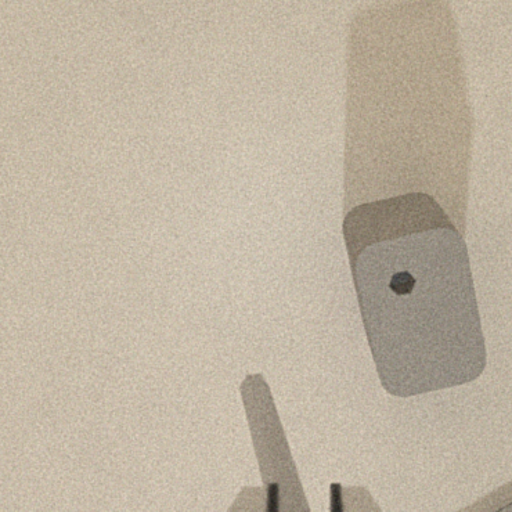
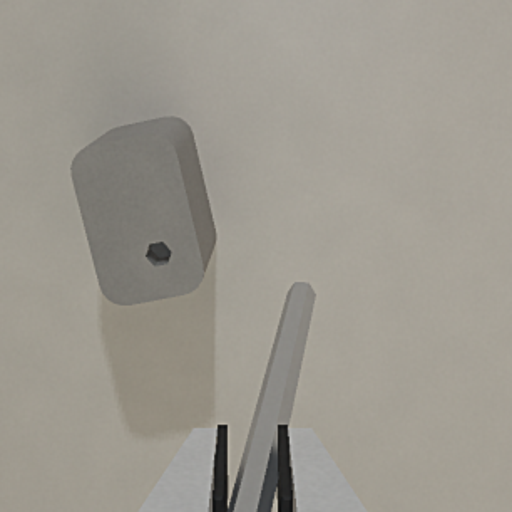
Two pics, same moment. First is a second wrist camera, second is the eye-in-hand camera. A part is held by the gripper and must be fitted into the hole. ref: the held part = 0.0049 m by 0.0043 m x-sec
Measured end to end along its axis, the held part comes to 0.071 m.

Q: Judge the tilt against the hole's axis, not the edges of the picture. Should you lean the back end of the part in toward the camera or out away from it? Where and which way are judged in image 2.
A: toward

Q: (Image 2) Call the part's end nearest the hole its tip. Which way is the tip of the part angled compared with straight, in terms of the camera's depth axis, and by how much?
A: Toward the camera, 8°

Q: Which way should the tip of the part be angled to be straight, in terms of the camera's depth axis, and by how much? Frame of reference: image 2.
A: Away from the camera, 8°

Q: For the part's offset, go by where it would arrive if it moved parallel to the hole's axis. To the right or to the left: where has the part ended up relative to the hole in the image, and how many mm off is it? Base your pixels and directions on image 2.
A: To the right, 28 mm

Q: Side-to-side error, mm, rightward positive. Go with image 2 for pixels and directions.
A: 28 mm

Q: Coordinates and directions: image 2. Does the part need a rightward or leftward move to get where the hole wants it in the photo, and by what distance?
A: Leftward, 28 mm

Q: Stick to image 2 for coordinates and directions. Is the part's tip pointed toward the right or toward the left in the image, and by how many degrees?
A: Toward the right, 3°

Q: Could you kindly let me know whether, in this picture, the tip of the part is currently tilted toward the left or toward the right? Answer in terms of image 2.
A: The tip is tilted toward the right.

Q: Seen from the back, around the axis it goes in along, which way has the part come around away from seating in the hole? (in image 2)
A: Clockwise

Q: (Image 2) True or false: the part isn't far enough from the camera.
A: True
